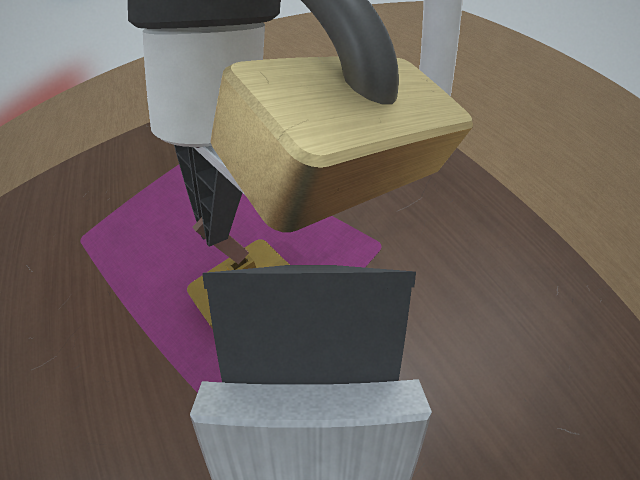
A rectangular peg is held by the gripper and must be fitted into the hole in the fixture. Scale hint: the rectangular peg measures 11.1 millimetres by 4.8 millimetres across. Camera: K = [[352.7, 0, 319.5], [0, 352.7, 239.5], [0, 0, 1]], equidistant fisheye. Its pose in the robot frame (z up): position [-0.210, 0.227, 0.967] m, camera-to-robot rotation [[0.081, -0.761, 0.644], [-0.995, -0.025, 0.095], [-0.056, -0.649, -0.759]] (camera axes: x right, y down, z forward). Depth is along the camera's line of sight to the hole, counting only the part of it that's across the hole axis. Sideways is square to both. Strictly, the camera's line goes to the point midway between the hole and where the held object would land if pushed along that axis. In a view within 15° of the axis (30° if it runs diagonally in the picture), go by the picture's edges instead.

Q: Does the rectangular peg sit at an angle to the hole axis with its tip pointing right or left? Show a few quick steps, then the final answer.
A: Tip at (242, 256)
50 mm back along its center line: (201, 223)
If it were straight, that would be at (223, 204)
The difference has a component of 27.4 px left
At about 1.67 px/mm, that's 27.4 / 1.67 = 16.4 mm
Its rear end leans asin(16.4 / 50) = 19° that way, so its tip points right
Answer: Right

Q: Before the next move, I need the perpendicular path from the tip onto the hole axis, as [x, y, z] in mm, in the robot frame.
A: [-1.3, 2.9, 0.0]

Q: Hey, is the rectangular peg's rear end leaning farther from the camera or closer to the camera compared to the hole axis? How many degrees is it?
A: Closer, 6°

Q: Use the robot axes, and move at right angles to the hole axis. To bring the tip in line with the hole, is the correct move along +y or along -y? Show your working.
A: Move right ≈ -3.2 mm, along [0.48, -0.88, 0.00]
Move farther from the camera ≈ 0.3 mm, along [0.88, 0.48, 0.00]
y: -3.2 × -0.88 + 0.3 × 0.48 = 3.0 mm
Answer: +y

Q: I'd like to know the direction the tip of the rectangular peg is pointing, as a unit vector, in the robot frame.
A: [0.24, -0.24, -0.94]

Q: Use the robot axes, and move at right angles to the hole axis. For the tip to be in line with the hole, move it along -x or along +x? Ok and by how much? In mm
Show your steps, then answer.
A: Move right ≈ -3.2 mm, along [0.48, -0.88, 0.00]
Move farther from the camera ≈ 0.3 mm, along [0.88, 0.48, 0.00]
x: -3.2 × 0.48 + 0.3 × 0.88 = -1.3 mm
Answer: -x, 1.3 mm

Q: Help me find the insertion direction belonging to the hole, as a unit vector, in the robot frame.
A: [0.00, 0.00, -1.00]

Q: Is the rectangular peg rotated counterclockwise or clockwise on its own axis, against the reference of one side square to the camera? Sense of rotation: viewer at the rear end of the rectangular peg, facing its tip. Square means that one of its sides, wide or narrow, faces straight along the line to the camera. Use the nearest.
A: Clockwise

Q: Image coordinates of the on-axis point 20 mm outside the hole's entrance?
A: (232, 244)

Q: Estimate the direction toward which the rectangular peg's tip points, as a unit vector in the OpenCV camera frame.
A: [0.31, 0.43, 0.85]

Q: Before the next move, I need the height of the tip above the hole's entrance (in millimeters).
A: 5.8 mm

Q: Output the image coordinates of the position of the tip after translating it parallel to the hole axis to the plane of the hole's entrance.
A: (243, 261)
